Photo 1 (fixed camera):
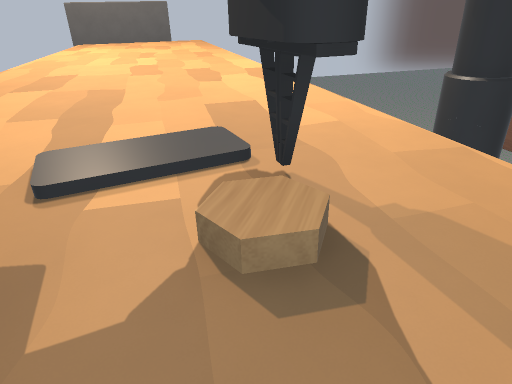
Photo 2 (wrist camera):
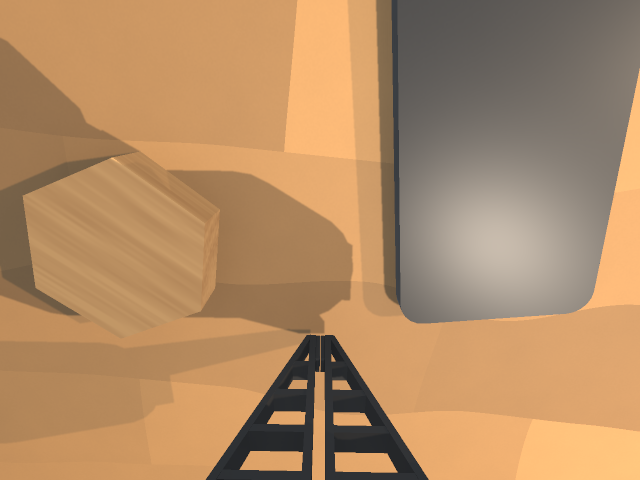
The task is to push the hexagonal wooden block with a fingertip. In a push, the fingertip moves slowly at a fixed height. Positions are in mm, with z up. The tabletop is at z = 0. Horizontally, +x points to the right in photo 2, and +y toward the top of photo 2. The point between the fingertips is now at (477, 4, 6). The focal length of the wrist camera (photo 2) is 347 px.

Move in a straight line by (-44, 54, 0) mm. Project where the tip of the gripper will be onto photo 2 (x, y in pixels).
(191, 207)

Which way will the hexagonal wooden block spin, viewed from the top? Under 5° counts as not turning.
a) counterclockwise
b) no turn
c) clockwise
a

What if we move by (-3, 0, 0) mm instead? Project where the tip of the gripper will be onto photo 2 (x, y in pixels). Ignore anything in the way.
(312, 341)

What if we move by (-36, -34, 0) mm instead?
(235, 408)

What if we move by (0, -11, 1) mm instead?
(320, 366)
